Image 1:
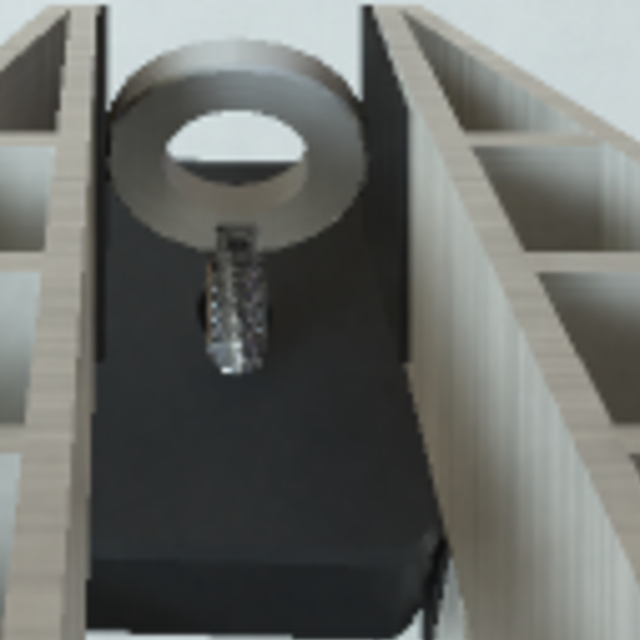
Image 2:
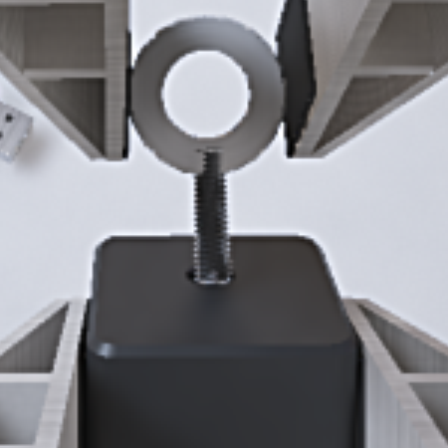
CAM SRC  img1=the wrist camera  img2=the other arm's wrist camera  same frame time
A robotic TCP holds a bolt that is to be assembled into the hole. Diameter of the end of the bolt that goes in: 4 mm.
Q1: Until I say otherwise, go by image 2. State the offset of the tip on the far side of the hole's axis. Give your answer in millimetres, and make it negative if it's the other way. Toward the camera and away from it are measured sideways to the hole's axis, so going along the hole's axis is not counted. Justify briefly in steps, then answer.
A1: Image 2: tip at [213, 281], hole at [210, 274]
Image 1: tip at [236, 351], hole at [234, 307]
Let g be the gap along the axis, d the offset away from image 2's camera, and s the offset to the right in image 2
s ≈ 0.3 mm
In image 2 it looks -0.7 mm out along the axis: 0.9 g + 0.43 d = -0.7
In image 1 it looks -2.8 mm out along the axis: 0.4 g + 0.92 d + 0.02 s = -2.8
Solving: g = 0.9 mm, d = -3.4 mm
Answer: -3.4
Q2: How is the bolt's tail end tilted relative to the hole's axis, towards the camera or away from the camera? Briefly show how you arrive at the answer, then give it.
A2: If it were straight, the bolt would be seen about 64° from end-on
It's seen about 78° from end-on
Its tail end leans 78 - 64 = 14° away from the camera, so its tip points towards the camera
Answer: Away
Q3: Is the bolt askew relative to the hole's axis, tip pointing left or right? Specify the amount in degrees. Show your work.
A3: Tip at [213, 281]
20 mm back along its center line: [206, 96]
If it were straight, that would be at [215, 104]
The difference has a component of 8.8 px left
At about 9.15 px/mm, that's 8.8 / 9.15 = 1.0 mm
Its tail end leans asin(1.0 / 20) = 3° that way, so its tip points right
Answer: Right, 3°
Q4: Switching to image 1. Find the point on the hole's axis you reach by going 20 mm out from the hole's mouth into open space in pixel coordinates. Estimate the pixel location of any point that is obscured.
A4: [244, 175]
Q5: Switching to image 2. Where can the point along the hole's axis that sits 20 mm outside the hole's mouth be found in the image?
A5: [212, 102]
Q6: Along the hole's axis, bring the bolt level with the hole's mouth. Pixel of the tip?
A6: [213, 288]
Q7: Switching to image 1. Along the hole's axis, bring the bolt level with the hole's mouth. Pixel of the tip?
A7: [236, 355]
